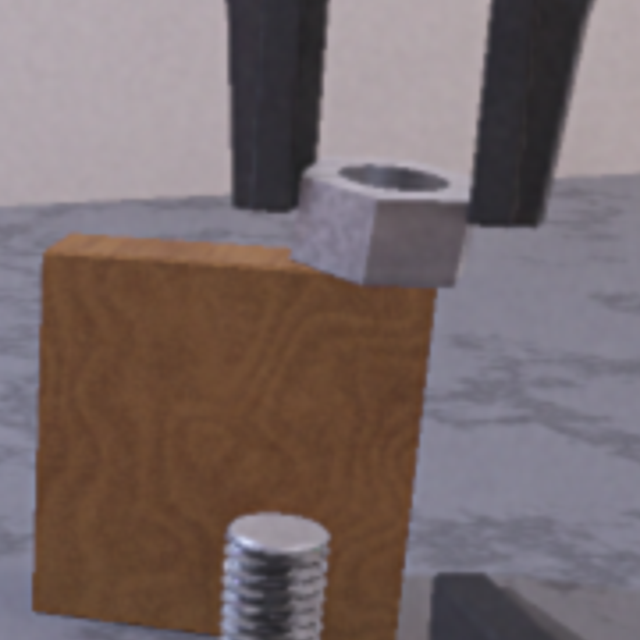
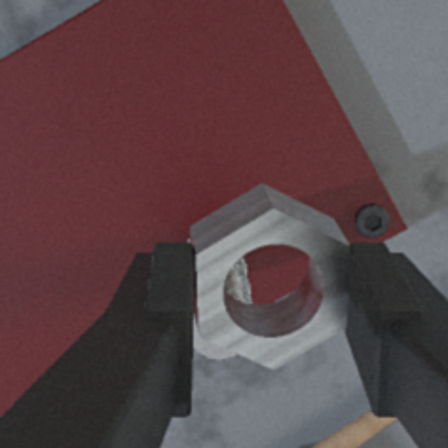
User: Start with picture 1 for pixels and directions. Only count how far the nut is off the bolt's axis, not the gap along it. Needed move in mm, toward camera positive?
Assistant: 19 mm
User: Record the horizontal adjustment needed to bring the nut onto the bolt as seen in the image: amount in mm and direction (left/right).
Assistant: 9 mm left
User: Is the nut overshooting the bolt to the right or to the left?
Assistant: right
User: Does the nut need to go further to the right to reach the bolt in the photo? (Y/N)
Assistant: N
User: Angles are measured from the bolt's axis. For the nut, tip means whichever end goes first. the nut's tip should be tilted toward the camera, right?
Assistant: yes
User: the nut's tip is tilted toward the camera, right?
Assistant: no
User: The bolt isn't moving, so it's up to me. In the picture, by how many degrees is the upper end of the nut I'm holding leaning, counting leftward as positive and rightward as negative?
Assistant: -4°
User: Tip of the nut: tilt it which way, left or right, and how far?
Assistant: 4° to the right
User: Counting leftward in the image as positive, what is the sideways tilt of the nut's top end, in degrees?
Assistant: -4°
